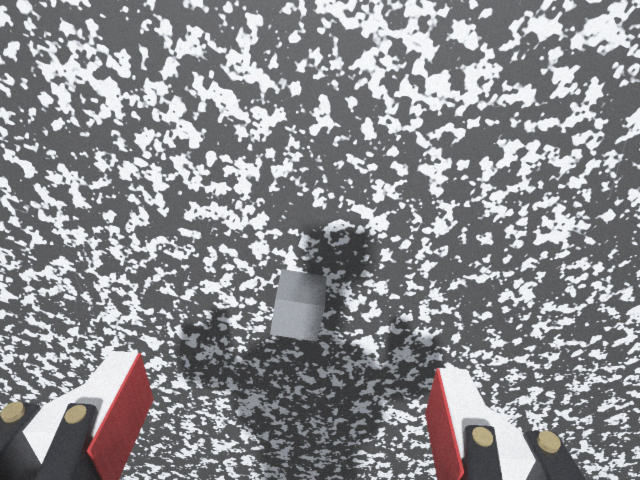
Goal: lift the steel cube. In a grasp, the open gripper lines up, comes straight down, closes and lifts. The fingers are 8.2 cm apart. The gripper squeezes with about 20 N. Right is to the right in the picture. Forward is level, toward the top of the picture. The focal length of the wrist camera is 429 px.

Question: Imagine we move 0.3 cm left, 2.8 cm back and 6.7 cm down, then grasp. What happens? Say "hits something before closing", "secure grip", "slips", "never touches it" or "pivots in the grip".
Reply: never touches it

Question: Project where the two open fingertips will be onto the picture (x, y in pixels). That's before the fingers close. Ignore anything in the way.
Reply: (209, 300) and (389, 309)

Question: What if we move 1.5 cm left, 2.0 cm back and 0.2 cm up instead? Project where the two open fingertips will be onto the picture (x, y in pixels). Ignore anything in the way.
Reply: (113, 423) and (374, 438)

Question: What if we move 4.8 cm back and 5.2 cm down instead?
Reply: (214, 355) and (395, 364)

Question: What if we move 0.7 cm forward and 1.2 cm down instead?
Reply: (156, 331) and (426, 345)

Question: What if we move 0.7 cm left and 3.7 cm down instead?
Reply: (166, 293) and (391, 304)

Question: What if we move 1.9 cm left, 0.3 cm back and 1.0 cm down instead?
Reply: (103, 357) and (363, 370)
